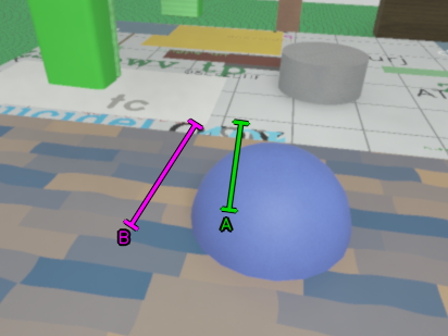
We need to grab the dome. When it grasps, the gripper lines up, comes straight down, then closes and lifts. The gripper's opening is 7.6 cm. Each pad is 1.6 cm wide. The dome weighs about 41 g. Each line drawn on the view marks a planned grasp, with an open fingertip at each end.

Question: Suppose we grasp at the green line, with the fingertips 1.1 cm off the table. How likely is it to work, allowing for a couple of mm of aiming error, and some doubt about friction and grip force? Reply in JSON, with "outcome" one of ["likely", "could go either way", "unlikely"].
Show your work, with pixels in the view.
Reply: Open fingertips: (229, 209) and (241, 122)
Way in: a finger hits the dome at (252, 171).
Answer: {"outcome": "unlikely"}
